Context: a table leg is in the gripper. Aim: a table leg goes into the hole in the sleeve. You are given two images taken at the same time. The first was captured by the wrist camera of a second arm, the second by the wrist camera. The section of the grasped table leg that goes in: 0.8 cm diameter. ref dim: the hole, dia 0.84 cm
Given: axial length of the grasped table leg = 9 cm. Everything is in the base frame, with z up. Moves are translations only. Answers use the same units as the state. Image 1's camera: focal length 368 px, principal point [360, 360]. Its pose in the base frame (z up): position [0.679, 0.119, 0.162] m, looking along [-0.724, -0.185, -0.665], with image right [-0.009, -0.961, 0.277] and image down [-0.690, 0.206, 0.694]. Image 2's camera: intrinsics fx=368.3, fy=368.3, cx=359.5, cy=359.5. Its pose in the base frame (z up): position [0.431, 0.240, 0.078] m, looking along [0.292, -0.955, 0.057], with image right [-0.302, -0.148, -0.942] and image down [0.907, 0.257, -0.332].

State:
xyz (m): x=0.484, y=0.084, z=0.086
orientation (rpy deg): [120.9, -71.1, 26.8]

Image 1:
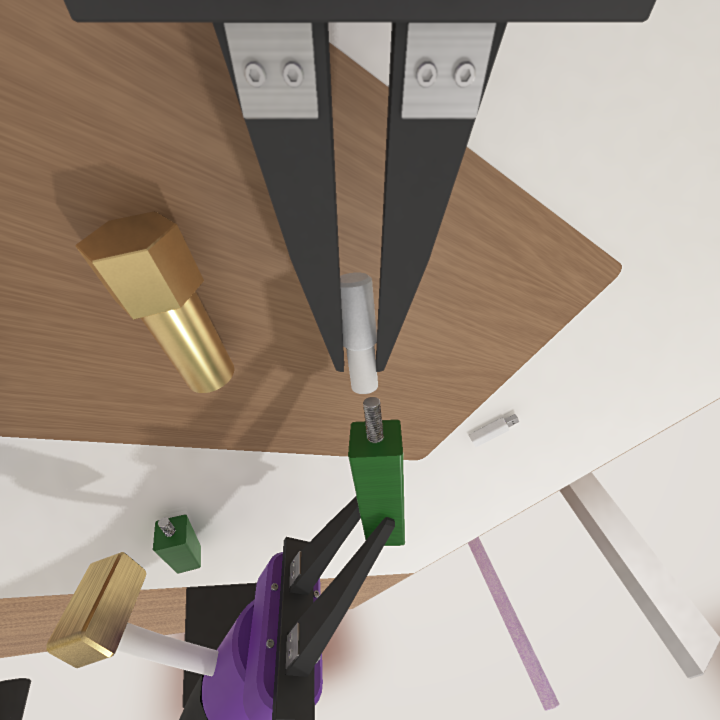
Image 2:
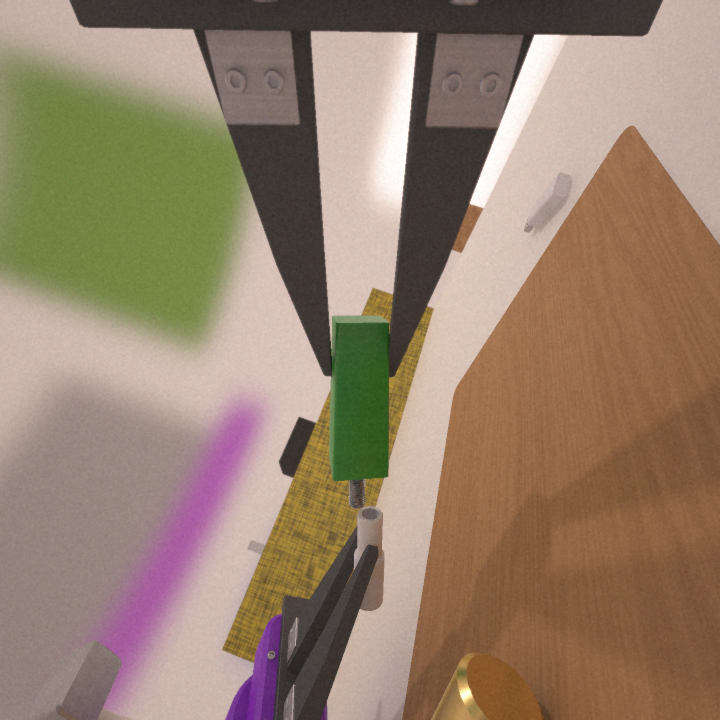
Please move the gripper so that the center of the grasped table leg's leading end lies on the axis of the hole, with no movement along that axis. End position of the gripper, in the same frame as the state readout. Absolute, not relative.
x=0.482, y=0.085, z=0.079
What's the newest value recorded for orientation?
[120.9, -71.1, 26.8]
